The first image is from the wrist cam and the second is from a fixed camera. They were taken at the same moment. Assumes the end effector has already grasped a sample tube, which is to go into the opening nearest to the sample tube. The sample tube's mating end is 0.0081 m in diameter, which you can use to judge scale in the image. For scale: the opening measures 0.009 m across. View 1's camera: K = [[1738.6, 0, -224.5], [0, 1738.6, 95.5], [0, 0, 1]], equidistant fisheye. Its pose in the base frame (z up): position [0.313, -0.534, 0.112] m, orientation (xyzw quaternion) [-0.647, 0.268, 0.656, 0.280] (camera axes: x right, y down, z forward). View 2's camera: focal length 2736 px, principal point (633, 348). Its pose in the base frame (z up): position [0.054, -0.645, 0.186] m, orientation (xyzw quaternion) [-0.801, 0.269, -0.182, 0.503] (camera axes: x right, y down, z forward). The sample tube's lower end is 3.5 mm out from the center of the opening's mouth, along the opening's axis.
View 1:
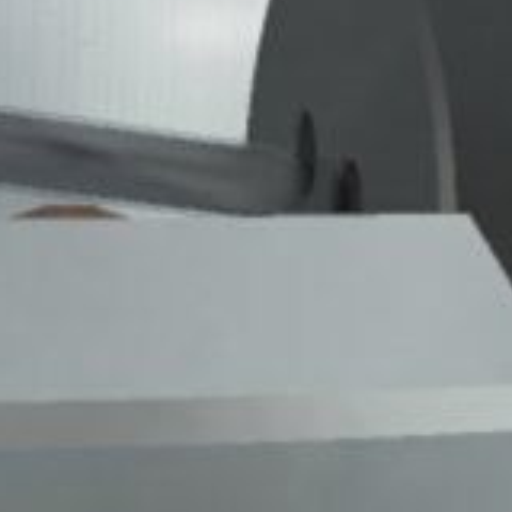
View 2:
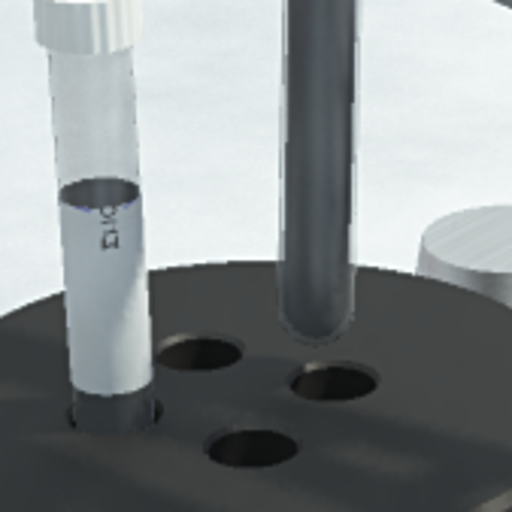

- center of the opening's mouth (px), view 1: (346, 205)
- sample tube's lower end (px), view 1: (306, 190)
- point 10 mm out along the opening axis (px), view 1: (249, 205)
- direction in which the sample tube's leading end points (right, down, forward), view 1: [0.99, 0.14, 0.00]
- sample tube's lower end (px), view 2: (314, 343)
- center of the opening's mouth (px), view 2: (333, 380)
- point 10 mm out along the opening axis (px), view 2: (330, 294)
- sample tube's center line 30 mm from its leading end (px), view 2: (320, 65)
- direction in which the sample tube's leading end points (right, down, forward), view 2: [-0.06, 0.95, 0.31]
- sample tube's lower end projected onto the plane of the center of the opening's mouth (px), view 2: (315, 373)
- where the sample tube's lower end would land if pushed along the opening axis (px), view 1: (340, 190)
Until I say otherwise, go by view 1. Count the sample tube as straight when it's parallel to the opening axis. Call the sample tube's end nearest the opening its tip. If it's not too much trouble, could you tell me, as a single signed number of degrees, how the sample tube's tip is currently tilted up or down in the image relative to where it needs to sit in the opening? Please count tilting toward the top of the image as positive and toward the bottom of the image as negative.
-7°
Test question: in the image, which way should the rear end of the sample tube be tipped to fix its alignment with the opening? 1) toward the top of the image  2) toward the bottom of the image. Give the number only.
2
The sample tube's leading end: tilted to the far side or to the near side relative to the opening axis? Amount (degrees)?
far side, 1 degree
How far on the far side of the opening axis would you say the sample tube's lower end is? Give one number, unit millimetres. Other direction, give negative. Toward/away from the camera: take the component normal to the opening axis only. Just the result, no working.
2.1
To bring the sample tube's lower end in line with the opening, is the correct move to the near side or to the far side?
near side
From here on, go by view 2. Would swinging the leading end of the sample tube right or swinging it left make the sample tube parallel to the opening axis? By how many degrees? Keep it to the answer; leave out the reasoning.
right, 3 degrees
